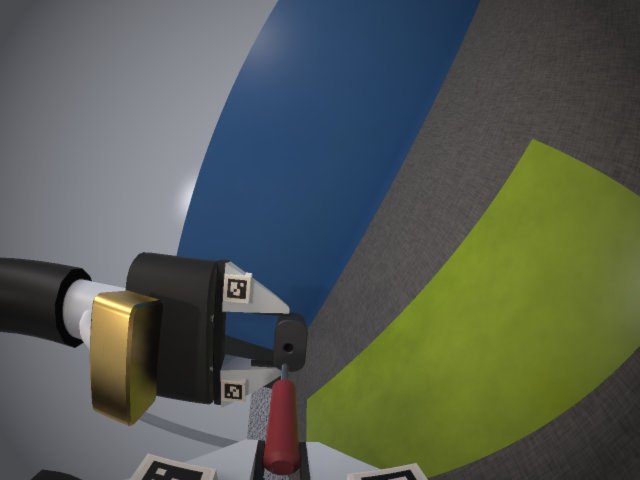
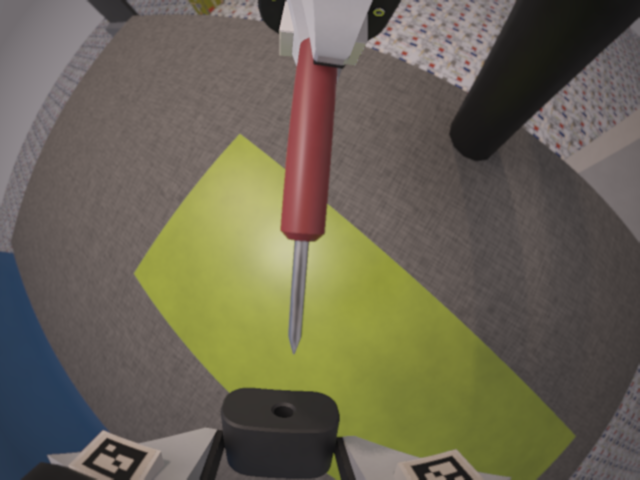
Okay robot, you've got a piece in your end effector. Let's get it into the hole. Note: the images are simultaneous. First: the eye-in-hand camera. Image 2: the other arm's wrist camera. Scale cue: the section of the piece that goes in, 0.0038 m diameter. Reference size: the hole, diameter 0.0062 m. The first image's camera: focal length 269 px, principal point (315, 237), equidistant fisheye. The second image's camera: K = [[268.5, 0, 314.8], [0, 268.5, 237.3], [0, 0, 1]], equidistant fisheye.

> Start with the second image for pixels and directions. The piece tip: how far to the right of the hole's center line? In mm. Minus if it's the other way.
2.0
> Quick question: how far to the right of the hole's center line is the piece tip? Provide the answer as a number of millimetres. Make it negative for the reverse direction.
2.0
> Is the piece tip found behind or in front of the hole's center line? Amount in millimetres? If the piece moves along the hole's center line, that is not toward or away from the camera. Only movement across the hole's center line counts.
1.7 mm in front
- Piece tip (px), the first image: (285, 363)
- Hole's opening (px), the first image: (288, 348)
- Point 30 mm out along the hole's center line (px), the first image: (288, 366)
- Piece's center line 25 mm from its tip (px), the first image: (284, 382)
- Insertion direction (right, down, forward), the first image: [-0.10, 0.07, 0.99]
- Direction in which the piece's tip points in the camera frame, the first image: [-0.09, 0.07, 0.99]
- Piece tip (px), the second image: (293, 353)
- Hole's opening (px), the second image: (283, 409)
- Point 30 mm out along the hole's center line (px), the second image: (288, 324)
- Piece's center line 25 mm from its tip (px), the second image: (300, 263)
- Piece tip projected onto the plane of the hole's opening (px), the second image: (290, 413)
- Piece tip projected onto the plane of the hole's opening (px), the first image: (285, 350)
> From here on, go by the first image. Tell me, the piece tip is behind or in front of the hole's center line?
Behind
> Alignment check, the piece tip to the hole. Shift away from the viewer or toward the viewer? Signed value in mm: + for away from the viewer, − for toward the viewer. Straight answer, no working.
-1.8
